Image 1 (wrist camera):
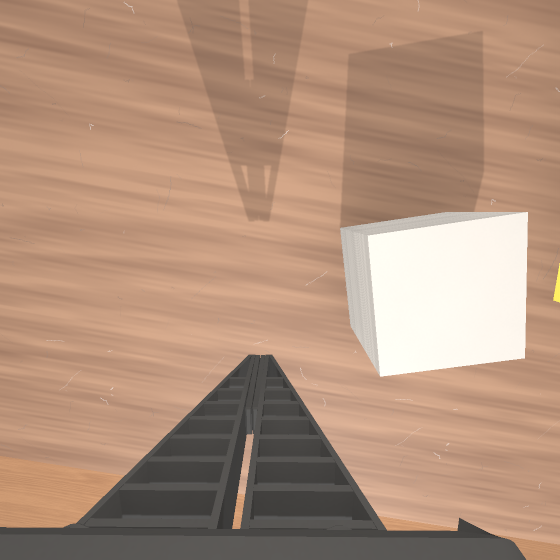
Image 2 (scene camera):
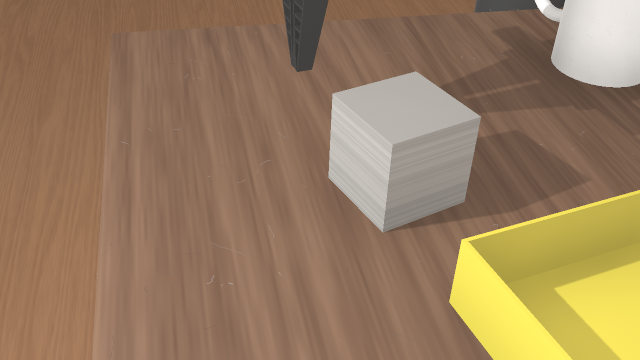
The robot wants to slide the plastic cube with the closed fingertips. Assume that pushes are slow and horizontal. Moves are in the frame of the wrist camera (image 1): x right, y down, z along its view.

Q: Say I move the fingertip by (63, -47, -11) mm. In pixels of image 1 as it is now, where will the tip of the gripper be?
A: (421, 252)

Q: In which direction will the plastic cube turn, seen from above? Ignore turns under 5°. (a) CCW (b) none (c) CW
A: c

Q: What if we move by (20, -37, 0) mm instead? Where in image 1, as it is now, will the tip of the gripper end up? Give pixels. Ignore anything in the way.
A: (307, 278)

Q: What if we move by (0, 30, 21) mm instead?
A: (263, 414)

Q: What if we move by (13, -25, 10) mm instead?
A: (291, 304)

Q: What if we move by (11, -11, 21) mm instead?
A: (285, 330)
